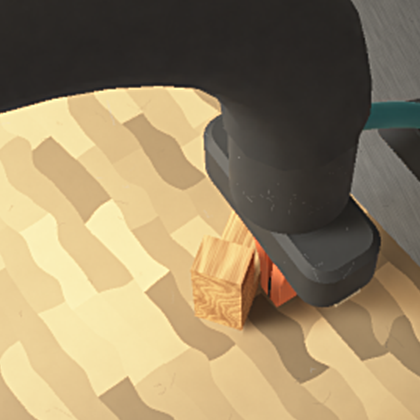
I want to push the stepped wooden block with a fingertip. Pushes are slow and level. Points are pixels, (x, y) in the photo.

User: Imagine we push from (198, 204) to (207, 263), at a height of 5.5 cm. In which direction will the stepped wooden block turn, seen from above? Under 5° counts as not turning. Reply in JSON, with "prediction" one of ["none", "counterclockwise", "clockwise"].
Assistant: {"prediction": "counterclockwise"}
